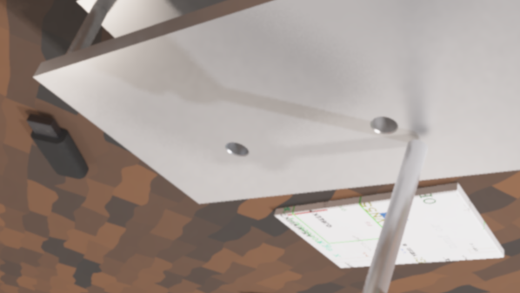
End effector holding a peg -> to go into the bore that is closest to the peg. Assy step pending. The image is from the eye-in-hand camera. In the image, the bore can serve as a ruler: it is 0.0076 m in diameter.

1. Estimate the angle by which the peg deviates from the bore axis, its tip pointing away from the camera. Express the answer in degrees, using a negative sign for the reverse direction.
1
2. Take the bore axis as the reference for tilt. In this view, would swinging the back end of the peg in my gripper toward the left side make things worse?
Yes
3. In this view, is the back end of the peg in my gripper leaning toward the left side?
Yes
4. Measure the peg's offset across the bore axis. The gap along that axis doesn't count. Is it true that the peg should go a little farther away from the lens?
No
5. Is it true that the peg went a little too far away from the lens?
Yes
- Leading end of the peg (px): [417, 146]
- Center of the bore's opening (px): [384, 125]
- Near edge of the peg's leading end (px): [418, 140]
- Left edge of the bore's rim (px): [371, 123]
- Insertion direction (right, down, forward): [0.17, -0.88, 0.44]
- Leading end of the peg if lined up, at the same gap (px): [382, 133]
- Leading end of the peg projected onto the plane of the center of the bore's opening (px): [418, 138]
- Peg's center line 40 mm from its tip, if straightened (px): [400, 269]
